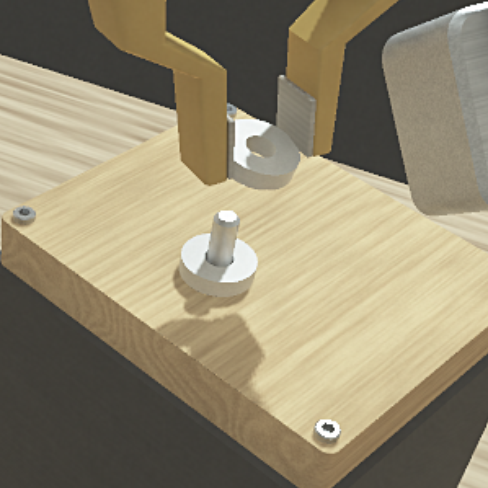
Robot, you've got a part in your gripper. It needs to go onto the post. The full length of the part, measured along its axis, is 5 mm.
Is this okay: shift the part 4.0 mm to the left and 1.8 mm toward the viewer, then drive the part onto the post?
No. Swing the part's back end 9° to the left and 4° away from the viewer, pivoting on its lower end. Then make that move, and guide it straight on.
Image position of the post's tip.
(227, 215)
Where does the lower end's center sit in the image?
(253, 162)
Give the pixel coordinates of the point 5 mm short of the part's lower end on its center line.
(260, 147)
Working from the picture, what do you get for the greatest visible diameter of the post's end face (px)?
18
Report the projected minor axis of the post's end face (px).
11
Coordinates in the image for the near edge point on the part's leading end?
(248, 188)
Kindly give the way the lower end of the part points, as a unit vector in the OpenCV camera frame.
[-0.24, 0.61, 0.76]
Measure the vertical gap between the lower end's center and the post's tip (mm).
16.6
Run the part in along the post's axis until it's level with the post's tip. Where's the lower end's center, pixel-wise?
(243, 214)
